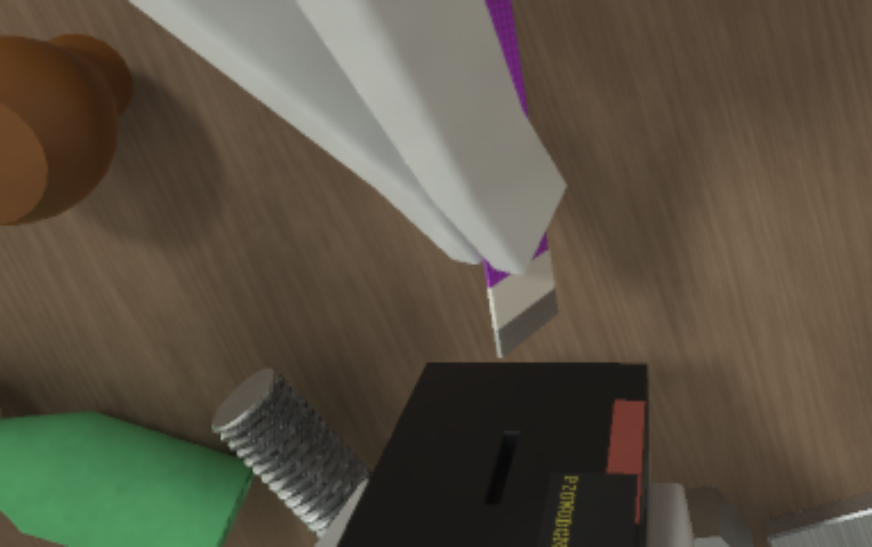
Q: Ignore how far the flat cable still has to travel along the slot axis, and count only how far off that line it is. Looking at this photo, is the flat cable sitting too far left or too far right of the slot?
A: It's sitting too far right.

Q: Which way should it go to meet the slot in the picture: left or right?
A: Left

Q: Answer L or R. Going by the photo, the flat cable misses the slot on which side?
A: R

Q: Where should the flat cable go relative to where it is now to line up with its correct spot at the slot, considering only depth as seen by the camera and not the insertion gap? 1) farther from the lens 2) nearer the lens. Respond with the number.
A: 2

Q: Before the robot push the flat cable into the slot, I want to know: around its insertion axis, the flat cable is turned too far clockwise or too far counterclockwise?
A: Too far clockwise

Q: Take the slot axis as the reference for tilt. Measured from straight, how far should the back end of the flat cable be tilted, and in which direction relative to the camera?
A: 4°, toward the camera

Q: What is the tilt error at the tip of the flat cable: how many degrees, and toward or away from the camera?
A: 4° toward the camera

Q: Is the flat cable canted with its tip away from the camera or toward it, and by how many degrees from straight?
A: Tip toward the camera, 4°

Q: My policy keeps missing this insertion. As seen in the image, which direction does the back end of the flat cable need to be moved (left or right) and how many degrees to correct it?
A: Right, 6 degrees
